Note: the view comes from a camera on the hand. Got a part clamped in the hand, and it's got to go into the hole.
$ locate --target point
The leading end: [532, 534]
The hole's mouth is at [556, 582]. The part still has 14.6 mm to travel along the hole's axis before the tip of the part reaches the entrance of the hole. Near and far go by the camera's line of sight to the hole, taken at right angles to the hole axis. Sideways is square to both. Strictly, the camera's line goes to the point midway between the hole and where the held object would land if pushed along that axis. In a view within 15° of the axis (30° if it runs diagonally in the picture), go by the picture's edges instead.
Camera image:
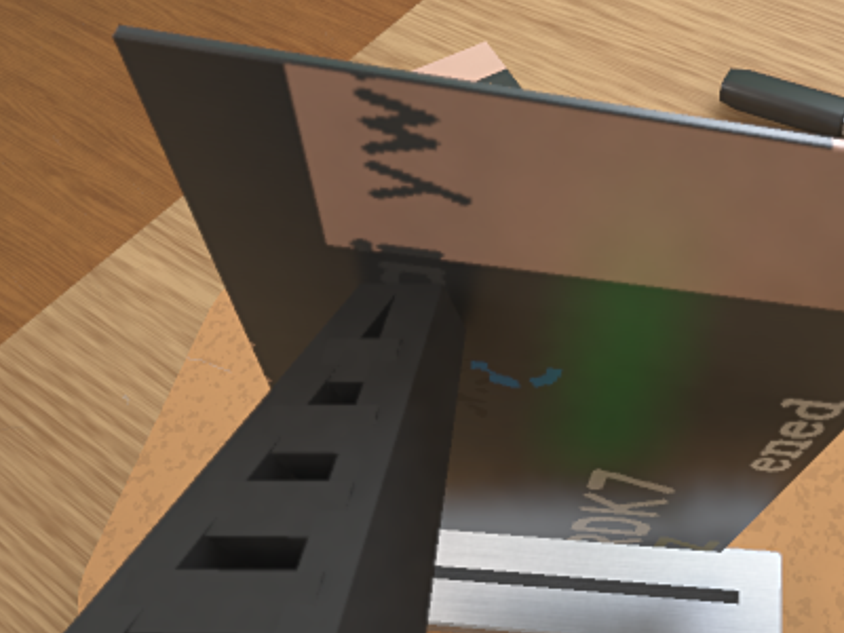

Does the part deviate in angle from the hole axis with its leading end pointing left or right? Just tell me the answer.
Left

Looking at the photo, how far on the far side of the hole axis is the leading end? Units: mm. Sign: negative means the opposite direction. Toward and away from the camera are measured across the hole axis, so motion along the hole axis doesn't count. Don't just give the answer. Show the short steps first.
Leading end at [532, 534], hole at [556, 582]
Gap along the axis ≈ 14.6 mm
Pushed straight in, it lands at [546, 565]
Its miss has a component of 19.2 px farther from the camera
Scale that way ≈ 6.49 px/mm
Offset = 19.2 / 6.49 = 3.0 mm
Answer: 3.0

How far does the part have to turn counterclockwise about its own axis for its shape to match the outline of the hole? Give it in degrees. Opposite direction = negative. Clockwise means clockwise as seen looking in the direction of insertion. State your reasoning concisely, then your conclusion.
Across its leading end, its midline runs from [341, 518] to [711, 549]
Matched to the hole, that would run from [344, 506] to [711, 560]
So it's rolled about 4° counterclockwise
Answer: -4

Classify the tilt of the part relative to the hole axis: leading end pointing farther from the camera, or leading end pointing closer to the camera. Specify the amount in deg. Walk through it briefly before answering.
Leading end at [532, 534]
50 mm back along its center line: [570, 383]
If it were straight, that would be at [449, 354]
The difference has a component of 70.9 px closer to the camera
At about 9.48 px/mm, that's 70.9 / 9.48 = 7.5 mm
Its top leans asin(7.5 / 50) = 9° that way, so its leading end points farther from the camera
Answer: Farther, 9 deg

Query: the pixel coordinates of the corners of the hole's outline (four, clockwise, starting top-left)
[384, 561], [736, 590], [736, 603], [380, 574]

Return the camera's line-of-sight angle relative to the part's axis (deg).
15 deg

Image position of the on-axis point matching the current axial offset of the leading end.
[542, 552]
